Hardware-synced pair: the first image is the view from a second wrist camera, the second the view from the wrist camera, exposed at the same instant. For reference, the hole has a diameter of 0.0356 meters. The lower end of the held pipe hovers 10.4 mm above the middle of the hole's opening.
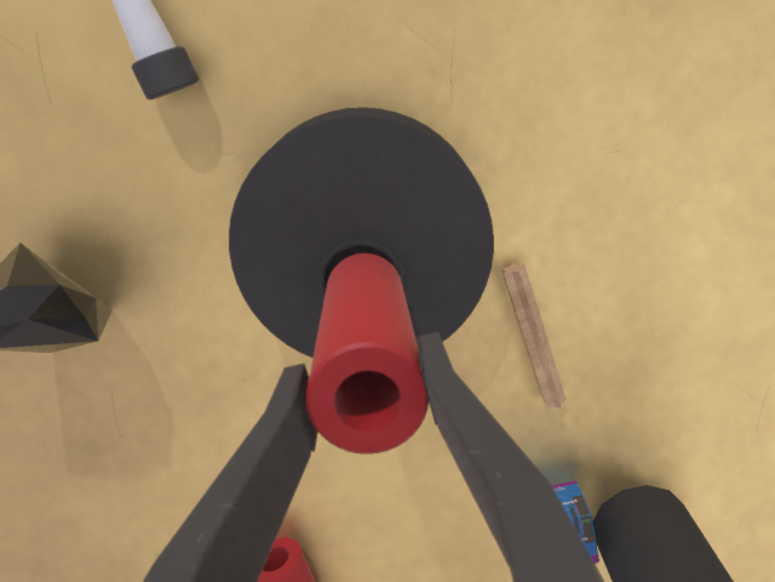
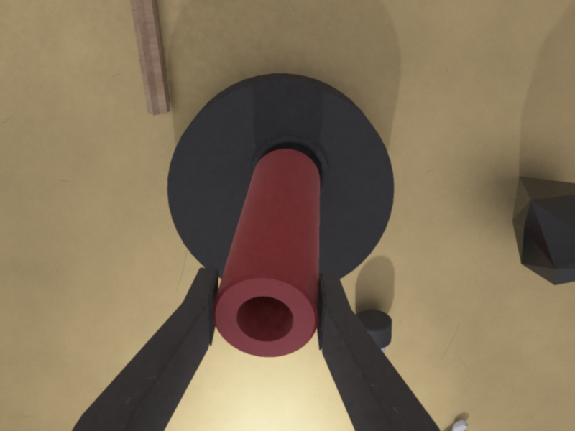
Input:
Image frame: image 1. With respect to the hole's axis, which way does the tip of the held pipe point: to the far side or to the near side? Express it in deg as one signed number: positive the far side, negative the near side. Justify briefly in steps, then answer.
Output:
Tip at (364, 290)
50 mm back along its center line: (365, 326)
If it were straight, that would be at (360, 340)
The difference has a component of 13.5 px to the near side
At about 2.32 px/mm, that's 13.5 / 2.32 = 5.8 mm
Its back end leans asin(5.8 / 50) = 7° that way, so its tip points to the far side
Final answer: 7
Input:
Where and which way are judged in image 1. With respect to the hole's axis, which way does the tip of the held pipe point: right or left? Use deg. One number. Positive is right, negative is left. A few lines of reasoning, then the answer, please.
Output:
Tip at (364, 290)
50 mm back along its center line: (365, 326)
If it were straight, that would be at (360, 340)
The difference has a component of 3.6 px right
At about 2.59 px/mm, that's 3.6 / 2.59 = 1.4 mm
Its back end leans asin(1.4 / 50) = 2° that way, so its tip points left
Final answer: -2
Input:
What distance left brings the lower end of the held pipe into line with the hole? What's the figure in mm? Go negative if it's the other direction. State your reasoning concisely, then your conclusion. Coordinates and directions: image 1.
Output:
Tip at (364, 290), hole at (361, 282)
Gap along the axis ≈ 10.4 mm
Pushed straight in, it lands at (365, 281)
Its miss has a component of 4.1 px right
Scale that way ≈ 2.08 px/mm
Offset = 4.1 / 2.08 = 2.0 mm
Final answer: 2.0
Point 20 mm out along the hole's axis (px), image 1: (359, 299)
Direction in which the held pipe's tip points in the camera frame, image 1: [-0.05, -0.27, 0.96]
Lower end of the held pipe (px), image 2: (286, 180)
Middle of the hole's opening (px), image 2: (289, 174)
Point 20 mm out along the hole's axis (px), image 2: (290, 187)
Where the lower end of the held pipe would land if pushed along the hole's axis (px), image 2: (286, 174)
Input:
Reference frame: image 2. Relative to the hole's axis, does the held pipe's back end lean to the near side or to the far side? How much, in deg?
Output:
5 degrees to the far side
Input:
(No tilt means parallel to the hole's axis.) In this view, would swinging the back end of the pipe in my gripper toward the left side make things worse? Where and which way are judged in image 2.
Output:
Yes
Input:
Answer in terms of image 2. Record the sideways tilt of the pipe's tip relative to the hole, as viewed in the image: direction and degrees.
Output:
Right, 4°
